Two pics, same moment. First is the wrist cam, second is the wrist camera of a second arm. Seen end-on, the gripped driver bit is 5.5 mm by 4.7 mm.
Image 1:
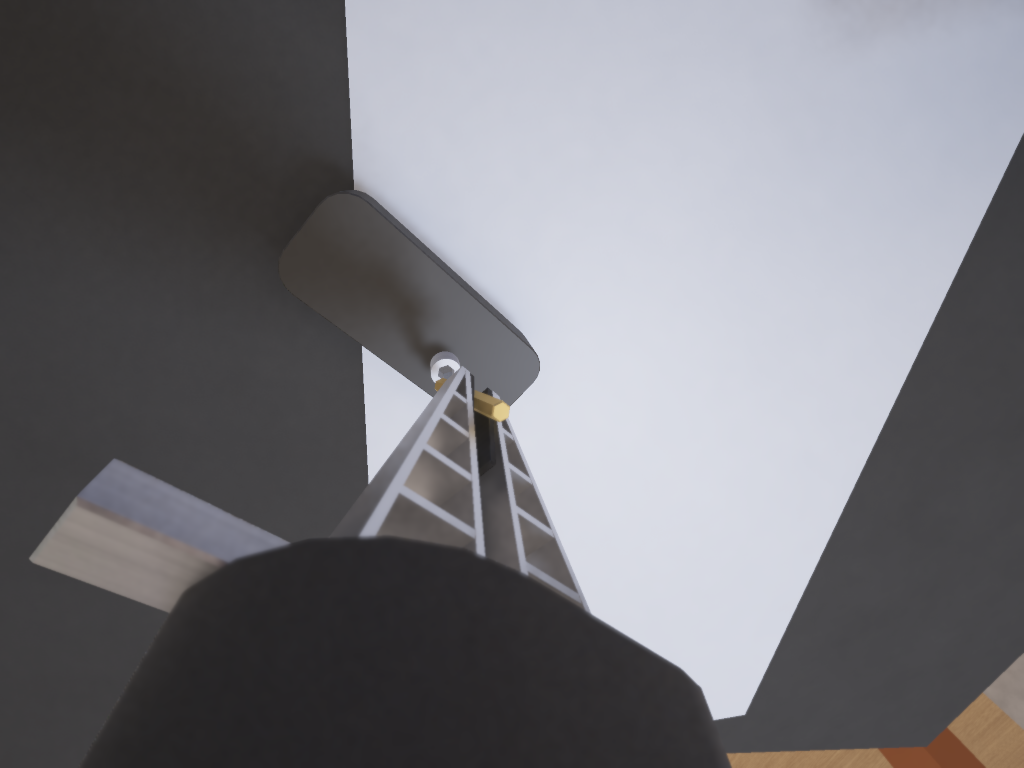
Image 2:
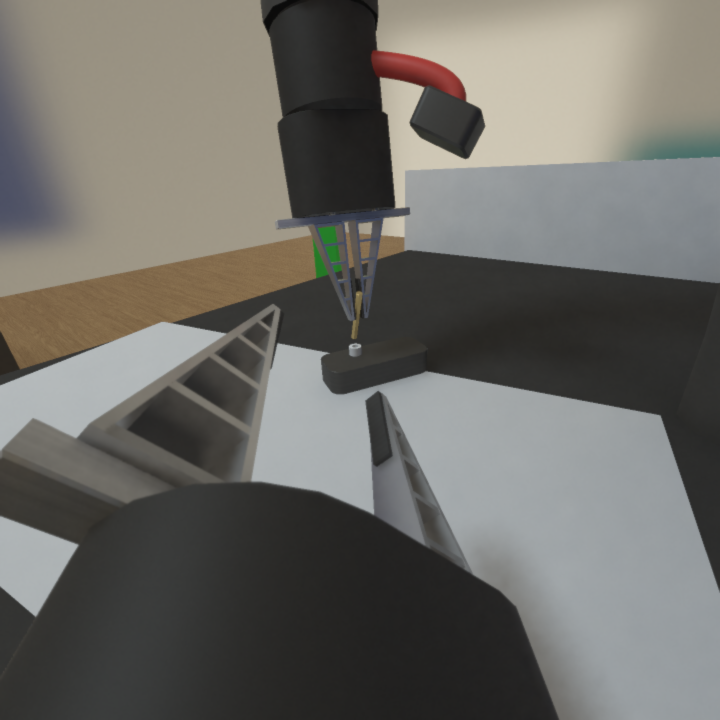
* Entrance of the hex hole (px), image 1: [446, 373]
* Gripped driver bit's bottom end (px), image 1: [441, 385]
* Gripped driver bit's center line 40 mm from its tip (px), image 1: [487, 405]
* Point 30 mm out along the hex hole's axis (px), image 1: [452, 412]
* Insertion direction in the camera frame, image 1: [-0.19, -0.42, 0.89]
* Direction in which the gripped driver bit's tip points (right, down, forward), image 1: [-0.44, -0.14, 0.89]
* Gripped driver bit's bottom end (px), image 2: [354, 337]
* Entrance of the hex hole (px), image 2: [355, 346]
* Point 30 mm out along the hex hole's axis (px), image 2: [353, 314]
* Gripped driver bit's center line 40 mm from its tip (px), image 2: [358, 301]
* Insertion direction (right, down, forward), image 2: [0.04, 0.89, 0.45]
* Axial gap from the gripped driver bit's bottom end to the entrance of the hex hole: 7 mm
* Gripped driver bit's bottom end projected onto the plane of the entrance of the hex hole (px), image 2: [354, 345]
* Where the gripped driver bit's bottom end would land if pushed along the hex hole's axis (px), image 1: [440, 377]

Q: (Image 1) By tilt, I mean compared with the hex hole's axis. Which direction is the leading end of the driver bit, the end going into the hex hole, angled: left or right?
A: left

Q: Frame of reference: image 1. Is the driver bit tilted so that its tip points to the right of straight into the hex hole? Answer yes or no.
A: no

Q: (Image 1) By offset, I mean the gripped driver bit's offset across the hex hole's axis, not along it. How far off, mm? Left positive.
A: 2 mm

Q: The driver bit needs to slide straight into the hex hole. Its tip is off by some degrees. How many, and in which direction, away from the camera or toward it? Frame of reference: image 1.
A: 14 degrees, away from the camera.

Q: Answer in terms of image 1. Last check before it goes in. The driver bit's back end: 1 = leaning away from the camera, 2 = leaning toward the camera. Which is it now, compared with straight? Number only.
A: 2

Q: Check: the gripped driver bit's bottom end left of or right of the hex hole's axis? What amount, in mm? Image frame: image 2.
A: 0 mm

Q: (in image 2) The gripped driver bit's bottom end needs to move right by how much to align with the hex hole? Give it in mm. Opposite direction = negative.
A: 0
